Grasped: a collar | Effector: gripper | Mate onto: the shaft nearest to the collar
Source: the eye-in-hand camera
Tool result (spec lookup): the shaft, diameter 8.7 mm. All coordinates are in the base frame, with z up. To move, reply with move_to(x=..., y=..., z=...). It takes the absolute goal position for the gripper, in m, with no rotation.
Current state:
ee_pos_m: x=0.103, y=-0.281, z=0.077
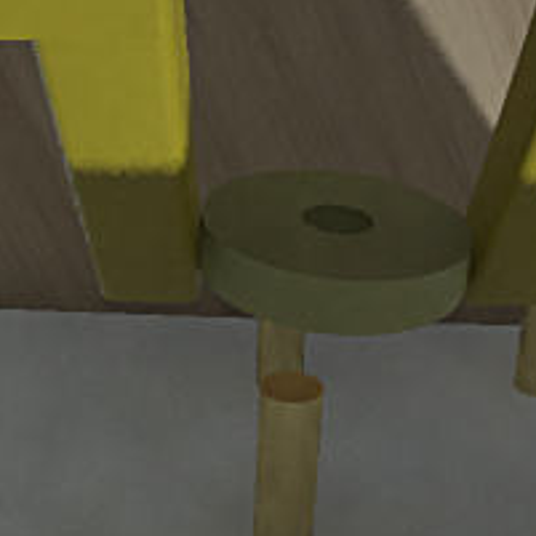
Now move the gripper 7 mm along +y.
move_to(x=0.103, y=-0.274, z=0.077)
